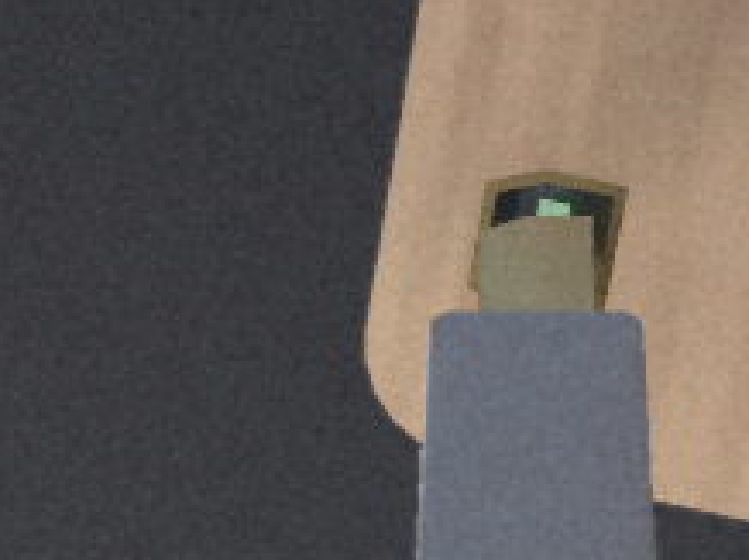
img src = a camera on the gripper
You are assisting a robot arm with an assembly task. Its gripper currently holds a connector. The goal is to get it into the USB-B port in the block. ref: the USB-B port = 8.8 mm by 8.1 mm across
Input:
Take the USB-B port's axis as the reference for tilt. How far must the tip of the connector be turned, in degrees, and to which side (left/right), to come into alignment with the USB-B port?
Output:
6.2 degrees, right
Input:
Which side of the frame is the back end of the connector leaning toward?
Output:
Right
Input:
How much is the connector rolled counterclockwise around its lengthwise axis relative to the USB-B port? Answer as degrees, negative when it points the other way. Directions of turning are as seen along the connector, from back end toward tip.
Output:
9.0
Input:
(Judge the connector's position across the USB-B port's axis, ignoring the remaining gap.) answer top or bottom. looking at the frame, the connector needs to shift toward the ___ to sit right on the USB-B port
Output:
top
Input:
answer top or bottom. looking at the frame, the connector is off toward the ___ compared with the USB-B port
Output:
bottom
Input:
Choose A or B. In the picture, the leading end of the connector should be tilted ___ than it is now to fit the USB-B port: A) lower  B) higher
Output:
A
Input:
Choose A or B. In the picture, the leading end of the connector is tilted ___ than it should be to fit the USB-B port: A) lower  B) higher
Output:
B
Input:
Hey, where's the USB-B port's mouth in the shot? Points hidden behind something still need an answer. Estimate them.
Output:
(545, 249)
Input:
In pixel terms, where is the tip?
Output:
(535, 264)
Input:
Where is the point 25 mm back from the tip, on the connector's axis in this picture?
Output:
(535, 532)
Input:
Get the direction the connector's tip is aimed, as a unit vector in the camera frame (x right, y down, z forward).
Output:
[0.00, -0.79, 0.62]
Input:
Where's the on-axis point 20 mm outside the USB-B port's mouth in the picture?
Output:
(502, 271)
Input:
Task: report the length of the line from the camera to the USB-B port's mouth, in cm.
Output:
14.1 cm
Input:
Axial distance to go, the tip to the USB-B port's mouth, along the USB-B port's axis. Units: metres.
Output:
Can't tell exactly from nearly end-on: roughly 0.000 to 0.013 m. A look from the side would settle it.
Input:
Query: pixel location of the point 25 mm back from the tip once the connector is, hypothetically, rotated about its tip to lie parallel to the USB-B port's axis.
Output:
(476, 298)
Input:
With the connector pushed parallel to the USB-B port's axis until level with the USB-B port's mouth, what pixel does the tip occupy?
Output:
(546, 258)
